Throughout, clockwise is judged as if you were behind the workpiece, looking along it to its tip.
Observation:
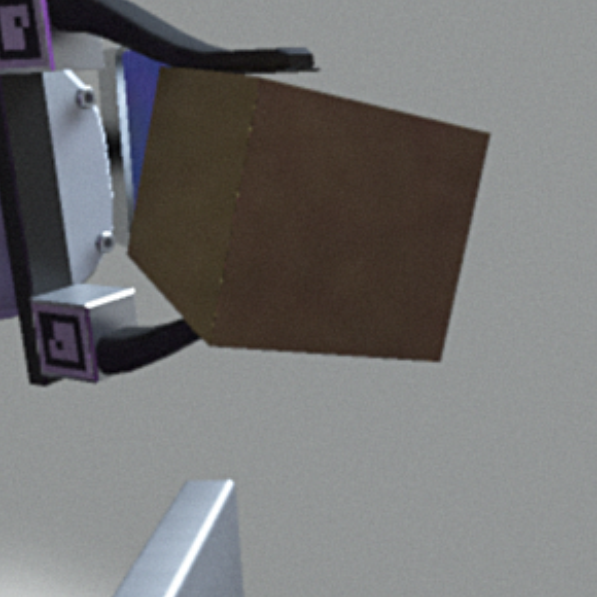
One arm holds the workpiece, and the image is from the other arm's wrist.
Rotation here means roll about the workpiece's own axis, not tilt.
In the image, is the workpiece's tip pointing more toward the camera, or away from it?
toward
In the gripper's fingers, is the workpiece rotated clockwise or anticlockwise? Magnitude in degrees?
16 degrees anticlockwise
